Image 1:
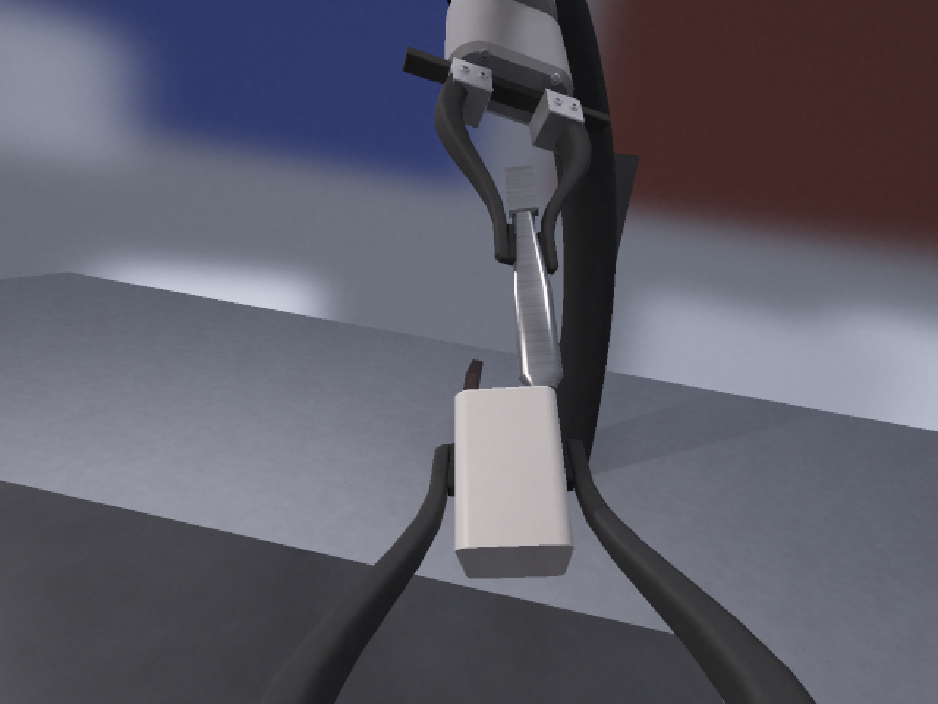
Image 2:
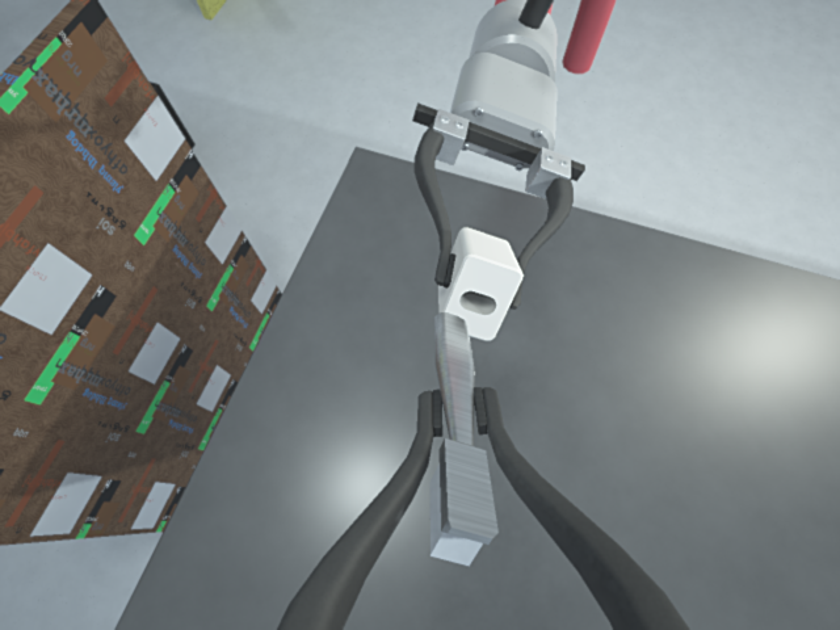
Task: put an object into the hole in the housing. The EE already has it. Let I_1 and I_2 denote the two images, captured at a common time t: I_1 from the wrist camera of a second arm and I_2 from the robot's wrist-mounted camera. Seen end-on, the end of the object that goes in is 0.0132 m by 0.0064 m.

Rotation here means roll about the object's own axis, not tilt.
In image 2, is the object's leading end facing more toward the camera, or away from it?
away

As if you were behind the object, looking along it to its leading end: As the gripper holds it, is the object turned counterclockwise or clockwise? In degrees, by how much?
clockwise, 25 degrees

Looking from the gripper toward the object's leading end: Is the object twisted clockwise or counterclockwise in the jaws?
clockwise

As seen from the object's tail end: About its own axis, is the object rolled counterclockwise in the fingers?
no

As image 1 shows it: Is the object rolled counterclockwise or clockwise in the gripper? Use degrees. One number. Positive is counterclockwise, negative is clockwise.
25
